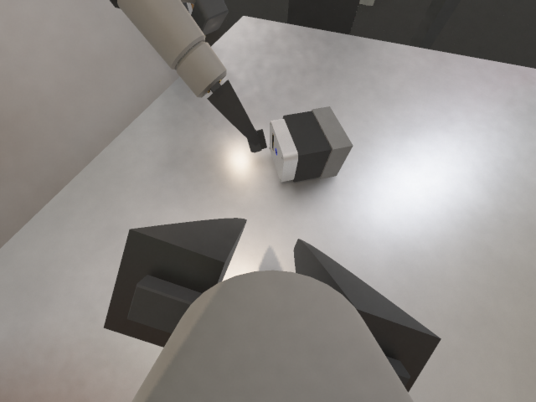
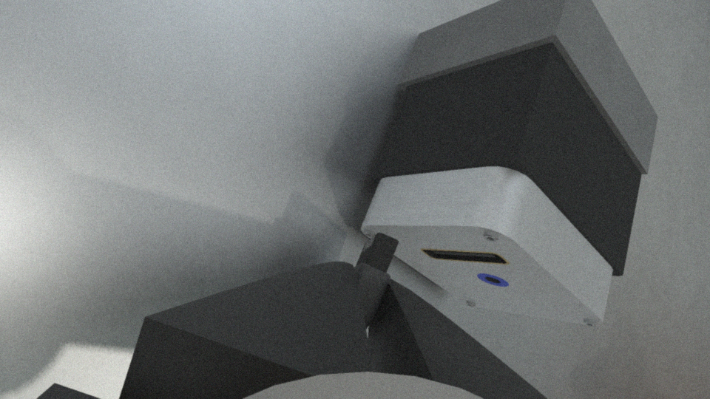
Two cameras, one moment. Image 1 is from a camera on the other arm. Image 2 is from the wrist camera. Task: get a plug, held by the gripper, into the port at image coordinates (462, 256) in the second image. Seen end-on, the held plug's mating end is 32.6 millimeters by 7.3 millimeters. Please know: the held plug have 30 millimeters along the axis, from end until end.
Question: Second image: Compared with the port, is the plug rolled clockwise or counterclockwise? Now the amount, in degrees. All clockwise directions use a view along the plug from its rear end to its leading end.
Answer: 33° counterclockwise

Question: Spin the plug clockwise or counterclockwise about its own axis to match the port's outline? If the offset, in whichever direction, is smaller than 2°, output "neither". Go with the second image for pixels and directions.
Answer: clockwise

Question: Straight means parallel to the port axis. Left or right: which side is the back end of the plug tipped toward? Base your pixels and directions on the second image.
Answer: Left

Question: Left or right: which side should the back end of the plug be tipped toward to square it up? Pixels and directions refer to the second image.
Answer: Right

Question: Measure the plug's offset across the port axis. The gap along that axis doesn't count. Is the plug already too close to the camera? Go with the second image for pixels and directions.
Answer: Yes

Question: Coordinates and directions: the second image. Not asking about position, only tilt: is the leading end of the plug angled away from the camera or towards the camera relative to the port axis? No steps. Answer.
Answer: towards

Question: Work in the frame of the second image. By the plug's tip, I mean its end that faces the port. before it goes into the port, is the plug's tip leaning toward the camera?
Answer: yes

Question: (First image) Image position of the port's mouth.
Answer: [272, 142]

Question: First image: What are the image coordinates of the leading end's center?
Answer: [264, 138]

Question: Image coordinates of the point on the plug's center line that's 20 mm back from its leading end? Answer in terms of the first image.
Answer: [253, 141]

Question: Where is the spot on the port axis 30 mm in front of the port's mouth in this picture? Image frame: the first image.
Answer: [255, 145]

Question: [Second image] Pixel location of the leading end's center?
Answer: [380, 242]

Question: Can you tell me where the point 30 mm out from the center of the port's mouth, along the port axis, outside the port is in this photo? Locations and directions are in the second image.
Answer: [436, 337]

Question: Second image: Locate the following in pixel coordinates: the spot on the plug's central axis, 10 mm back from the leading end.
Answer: [369, 269]

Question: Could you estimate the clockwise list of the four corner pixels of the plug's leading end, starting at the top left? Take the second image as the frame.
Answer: [364, 243], [378, 231], [400, 240], [382, 251]

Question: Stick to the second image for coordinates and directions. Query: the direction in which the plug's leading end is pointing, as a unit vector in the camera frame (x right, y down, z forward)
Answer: [0.39, -0.89, 0.24]

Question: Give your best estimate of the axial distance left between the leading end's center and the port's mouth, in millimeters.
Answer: 7.9

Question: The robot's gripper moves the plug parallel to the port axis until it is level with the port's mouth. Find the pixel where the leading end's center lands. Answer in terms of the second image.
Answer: [388, 222]

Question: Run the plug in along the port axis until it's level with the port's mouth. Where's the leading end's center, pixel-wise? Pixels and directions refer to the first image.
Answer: [269, 137]

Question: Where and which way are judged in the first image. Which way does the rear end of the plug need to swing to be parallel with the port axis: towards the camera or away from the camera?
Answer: towards

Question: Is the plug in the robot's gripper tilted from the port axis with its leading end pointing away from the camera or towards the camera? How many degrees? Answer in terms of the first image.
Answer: 2° towards
